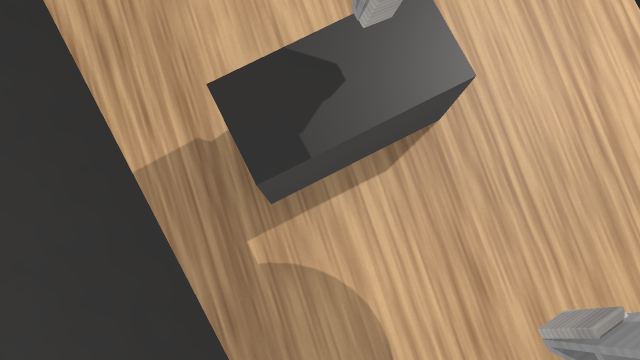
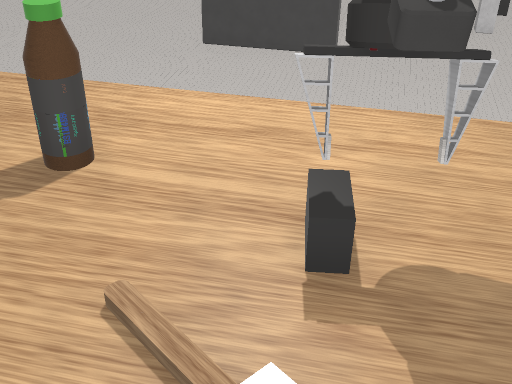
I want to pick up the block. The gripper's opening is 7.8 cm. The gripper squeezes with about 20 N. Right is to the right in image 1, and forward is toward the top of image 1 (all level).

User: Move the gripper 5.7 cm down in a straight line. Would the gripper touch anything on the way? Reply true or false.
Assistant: true
